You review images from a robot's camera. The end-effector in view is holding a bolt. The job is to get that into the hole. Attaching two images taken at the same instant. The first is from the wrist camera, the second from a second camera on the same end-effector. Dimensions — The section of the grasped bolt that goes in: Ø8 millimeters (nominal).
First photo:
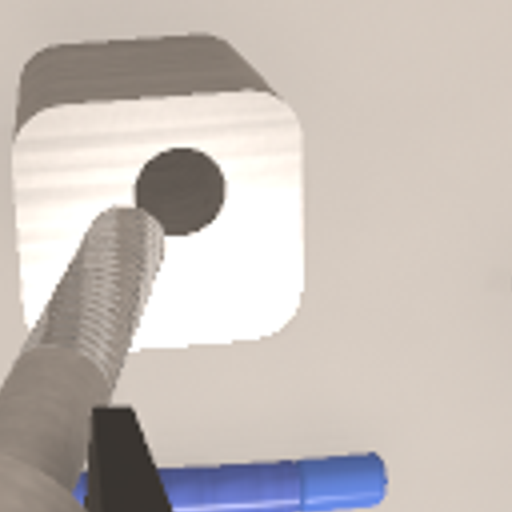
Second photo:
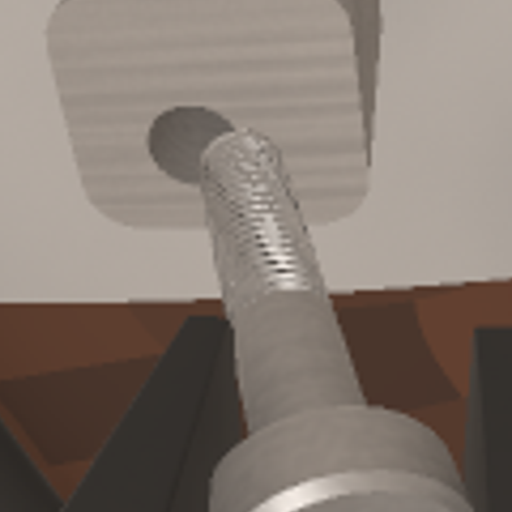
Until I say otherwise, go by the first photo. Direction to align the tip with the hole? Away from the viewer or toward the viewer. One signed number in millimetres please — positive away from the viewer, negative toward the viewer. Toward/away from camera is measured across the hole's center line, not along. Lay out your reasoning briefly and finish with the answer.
The first photo: tip at [127, 240], hole at [180, 192]
The second photo: tip at [241, 166], hole at [194, 146]
Let g be the gap along the axis, d the offset away from the first photo's camera, and s the offset to the right in the first photo
s ≈ -6.4 mm
In the first photo it looks 2.4 mm out along the axis: 0.34 g + 0.94 d + 0.08 s = 2.4
In the second photo it looks 0.4 mm out along the axis: 0.58 g - 0.64 d + 0.5 s = 0.4
Solving: g = 6.9 mm, d = 0.6 mm
Answer: -0.6
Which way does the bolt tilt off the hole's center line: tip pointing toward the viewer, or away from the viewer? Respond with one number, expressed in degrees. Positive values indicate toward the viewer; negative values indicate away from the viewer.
1
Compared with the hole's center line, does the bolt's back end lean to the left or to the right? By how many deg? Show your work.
Tip at [127, 240]
30 mm back along its center line: [42, 423]
If it were straight, that would be at [159, 394]
The difference has a component of 121.8 px to the left
At about 14.23 px/mm, that's 121.8 / 14.23 = 8.6 mm
Its back end leans asin(8.6 / 30) = 17° that way, so its tip points to the right
Answer: Left, 17°
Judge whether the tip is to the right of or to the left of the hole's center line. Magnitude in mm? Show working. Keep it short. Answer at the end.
Tip at [127, 240], hole at [180, 192]
Gap along the axis ≈ 6.8 mm
Pushed straight in, it lands at [122, 216]
Its miss has a component of 62.4 px to the left
Scale that way ≈ 9.83 px/mm
Offset = 62.4 / 9.83 = 6.3 mm
Answer: Left, 6.3 mm
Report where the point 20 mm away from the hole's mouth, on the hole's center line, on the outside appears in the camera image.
[209, 267]
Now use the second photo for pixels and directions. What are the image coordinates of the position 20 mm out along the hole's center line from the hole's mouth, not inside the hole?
[152, 277]
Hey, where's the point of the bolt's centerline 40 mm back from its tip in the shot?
[320, 467]
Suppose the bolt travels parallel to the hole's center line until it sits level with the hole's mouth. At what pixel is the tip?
[251, 126]
